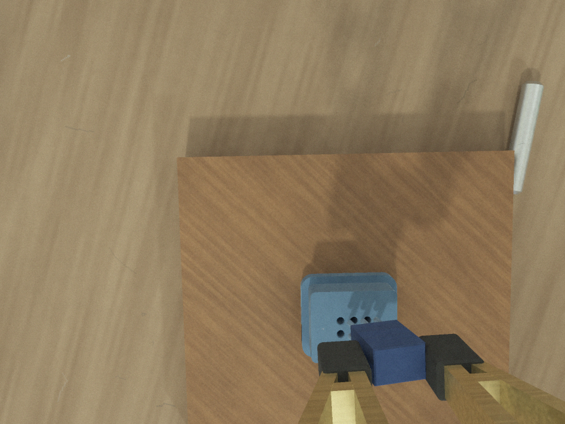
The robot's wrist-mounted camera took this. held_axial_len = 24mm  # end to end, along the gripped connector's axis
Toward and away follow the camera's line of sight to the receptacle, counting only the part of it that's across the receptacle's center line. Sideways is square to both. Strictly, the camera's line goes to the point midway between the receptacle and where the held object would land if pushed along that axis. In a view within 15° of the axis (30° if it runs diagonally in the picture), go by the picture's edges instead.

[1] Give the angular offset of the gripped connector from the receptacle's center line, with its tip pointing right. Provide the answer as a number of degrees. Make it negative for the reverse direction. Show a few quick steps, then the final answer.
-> Tip at (363, 327)
20 mm back along its center line: (393, 358)
If it were straight, that would be at (379, 358)
The difference has a component of 13.4 px right
At about 4.66 px/mm, that's 13.4 / 4.66 = 2.9 mm
Its back end leans asin(2.9 / 20) = 8° that way, so its tip points left
Answer: -8
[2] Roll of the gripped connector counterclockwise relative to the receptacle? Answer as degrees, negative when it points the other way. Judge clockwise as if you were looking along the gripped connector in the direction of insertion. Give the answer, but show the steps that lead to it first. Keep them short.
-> Across its tip, its midline runs from (348, 329) to (378, 325)
Matched to the receptacle, that would run from (348, 328) to (378, 326)
So it's rolled about 2° counterclockwise
Answer: 2
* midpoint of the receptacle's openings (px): (354, 327)
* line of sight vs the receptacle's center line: 21°
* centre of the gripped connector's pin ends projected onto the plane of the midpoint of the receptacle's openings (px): (361, 323)
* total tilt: 9°
